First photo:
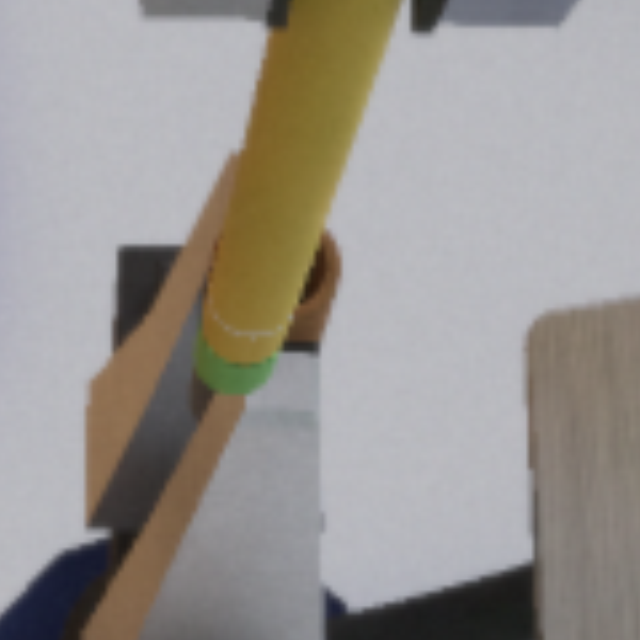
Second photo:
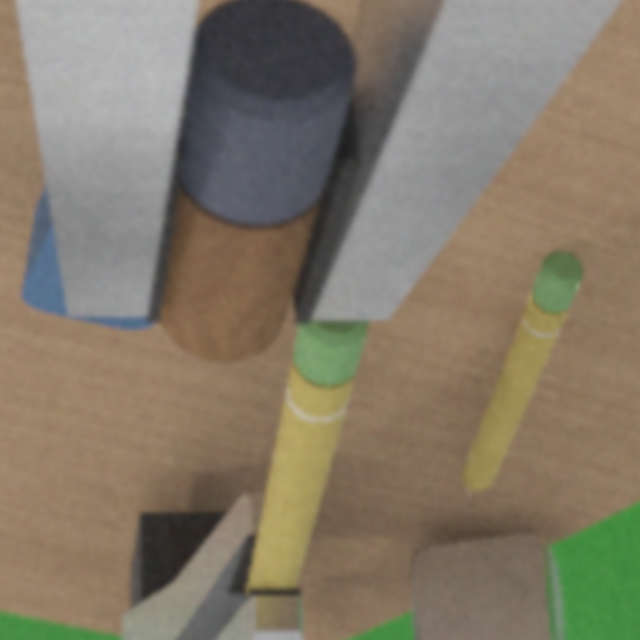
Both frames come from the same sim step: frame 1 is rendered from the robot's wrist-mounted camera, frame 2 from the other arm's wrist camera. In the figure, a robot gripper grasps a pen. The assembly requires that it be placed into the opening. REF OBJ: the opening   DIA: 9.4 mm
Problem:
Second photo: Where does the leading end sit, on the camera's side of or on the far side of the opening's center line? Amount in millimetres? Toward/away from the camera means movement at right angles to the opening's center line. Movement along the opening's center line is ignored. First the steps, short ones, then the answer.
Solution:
The second photo: leading end at (336, 311), opening at (220, 307)
The first photo: leading end at (233, 359), opening at (276, 262)
Let g be the gap along the axis, d the offset away from the second photo's camera, and s the offset to the right in the second photo
s ≈ 11.0 mm
In the second photo it looks -2.1 mm out along the axis: 0.51 g - 0.86 d + 0.07 s = -2.1
In the first photo it looks -1.8 mm across the axis (right is positive): -0.86 d + 0.51 s = -1.8
Solving: g = 8.9 mm, d = 8.6 mm
Answer: 8.6 mm to the far side
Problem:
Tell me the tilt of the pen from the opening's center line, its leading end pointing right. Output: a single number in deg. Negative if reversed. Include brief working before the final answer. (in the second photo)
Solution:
Leading end at (336, 311)
50 mm back along its center line: (291, 503)
If it were straight, that would be at (268, 498)
The difference has a component of 23.6 px right
At about 7.56 px/mm, that's 23.6 / 7.56 = 3.1 mm
Its back end leans asin(3.1 / 50) = 4° that way, so its leading end points left
Answer: -4
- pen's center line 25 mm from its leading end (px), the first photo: (262, 262)
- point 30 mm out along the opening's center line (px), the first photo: (310, 116)
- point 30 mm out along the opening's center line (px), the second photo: (191, 440)
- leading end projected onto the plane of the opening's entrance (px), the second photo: (353, 265)
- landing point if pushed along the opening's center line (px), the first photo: (225, 394)
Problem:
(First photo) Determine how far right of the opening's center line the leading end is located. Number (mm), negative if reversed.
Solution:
-1.9
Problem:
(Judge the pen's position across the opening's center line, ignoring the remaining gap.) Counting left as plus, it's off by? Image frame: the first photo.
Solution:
1.9 mm
